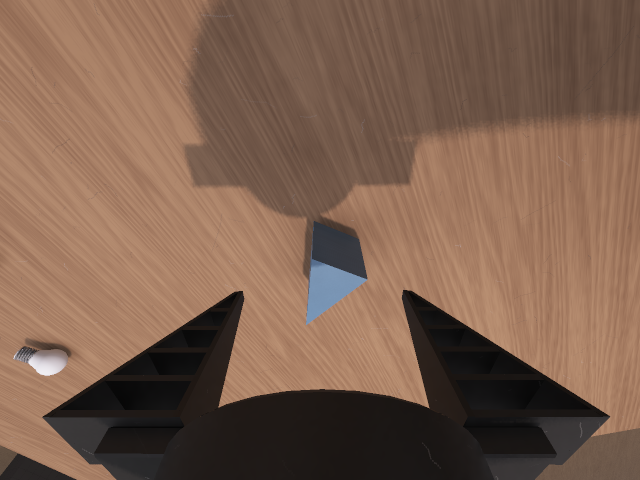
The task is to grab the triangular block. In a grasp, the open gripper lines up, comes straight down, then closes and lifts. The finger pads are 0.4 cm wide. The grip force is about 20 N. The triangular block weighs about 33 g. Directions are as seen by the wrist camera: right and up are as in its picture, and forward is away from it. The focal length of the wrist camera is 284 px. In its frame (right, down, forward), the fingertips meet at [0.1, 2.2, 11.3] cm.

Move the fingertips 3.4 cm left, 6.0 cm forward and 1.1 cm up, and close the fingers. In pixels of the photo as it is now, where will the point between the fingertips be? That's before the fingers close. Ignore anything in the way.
[265, 256]

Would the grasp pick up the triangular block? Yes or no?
No

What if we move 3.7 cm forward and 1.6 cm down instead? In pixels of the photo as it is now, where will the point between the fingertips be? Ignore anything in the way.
[322, 312]

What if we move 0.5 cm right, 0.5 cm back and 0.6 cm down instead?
[335, 312]

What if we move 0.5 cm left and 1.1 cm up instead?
[309, 266]

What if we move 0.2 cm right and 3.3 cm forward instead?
[325, 282]
